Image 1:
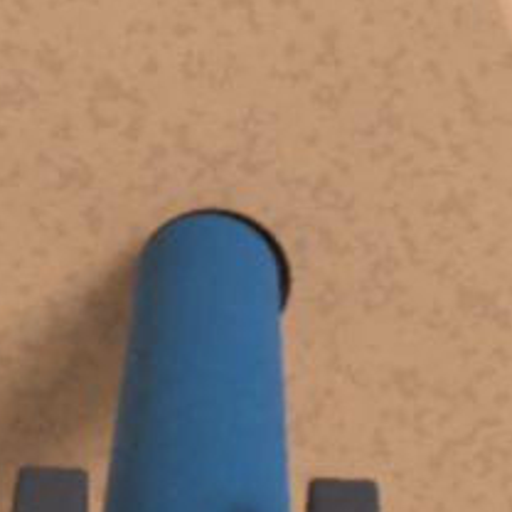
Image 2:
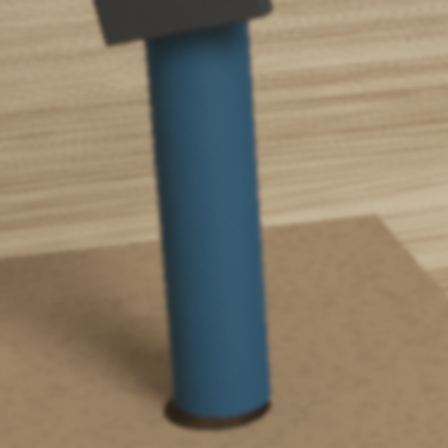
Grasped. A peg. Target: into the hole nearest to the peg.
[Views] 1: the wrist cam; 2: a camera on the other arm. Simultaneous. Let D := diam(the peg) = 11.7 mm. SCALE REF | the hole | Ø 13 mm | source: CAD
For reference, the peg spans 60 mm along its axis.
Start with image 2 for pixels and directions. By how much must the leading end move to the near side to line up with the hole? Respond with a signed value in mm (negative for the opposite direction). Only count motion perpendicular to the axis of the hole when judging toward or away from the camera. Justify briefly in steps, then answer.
Image 2: leading end at (222, 395), hole at (217, 407)
Image 1: leading end at (206, 280), hole at (212, 281)
Let g be the gap along the axis, d the offset away from image 2's camera, and s the offset to the right in image 2
s ≈ 0.8 mm
In image 2 it looks 1.4 mm out along the axis: 0.9 g + 0.43 d = 1.4
In image 1 it looks -0.5 mm across the axis (right is positive): -0.96 d - 0.26 s = -0.5
Solving: g = 1.4 mm, d = 0.3 mm
Final answer: +0.3
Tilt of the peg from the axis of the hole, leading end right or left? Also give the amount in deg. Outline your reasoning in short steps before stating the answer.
Leading end at (222, 395)
30 mm back along its center line: (205, 157)
If it were straight, that would be at (205, 157)
The difference has a component of 0.0 px right
At about 8.89 px/mm, that's 0.0 / 8.89 = 0.0 mm
Its rear end leans asin(0.0 / 30) = 0° that way
Final answer: 0°
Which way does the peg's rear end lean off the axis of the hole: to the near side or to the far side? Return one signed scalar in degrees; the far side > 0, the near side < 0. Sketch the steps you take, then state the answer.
Leading end at (222, 395)
30 mm back along its center line: (205, 157)
If it were straight, that would be at (205, 157)
The difference has a component of 0.0 px to the near side
At about 2.6 px/mm, that's 0.0 / 2.6 = 0.0 mm
Its rear end leans asin(0.0 / 30) = 0° that way
Final answer: 0
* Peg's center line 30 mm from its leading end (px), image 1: (198, 465)
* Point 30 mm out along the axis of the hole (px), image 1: (206, 464)
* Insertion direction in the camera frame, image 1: [0.00, -0.42, 0.91]
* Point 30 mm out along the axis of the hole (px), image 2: (199, 169)
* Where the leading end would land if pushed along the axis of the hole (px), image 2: (223, 405)
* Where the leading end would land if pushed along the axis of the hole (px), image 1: (206, 274)
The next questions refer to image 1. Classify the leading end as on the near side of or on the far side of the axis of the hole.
Near side
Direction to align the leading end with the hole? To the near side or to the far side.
Far side
